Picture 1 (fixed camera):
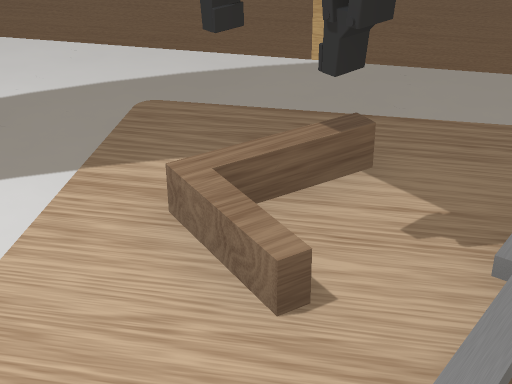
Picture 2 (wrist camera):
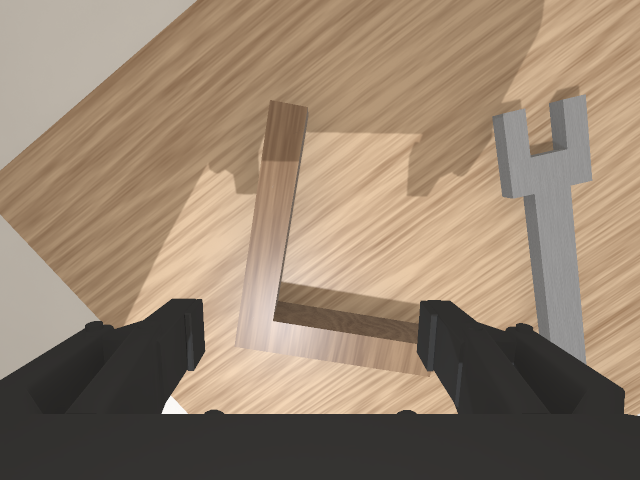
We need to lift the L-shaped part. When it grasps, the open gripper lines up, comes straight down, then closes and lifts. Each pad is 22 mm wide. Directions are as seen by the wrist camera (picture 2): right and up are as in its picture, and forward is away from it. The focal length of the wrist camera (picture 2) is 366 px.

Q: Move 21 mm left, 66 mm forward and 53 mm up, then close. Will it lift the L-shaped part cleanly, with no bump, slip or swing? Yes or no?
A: Yes

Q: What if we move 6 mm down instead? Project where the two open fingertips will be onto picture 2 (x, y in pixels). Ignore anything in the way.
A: (204, 341) and (418, 342)

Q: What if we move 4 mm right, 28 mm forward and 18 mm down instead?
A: (231, 349) and (409, 350)

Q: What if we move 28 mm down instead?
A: (204, 398) and (418, 398)

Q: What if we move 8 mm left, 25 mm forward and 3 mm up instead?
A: (203, 305) and (385, 306)
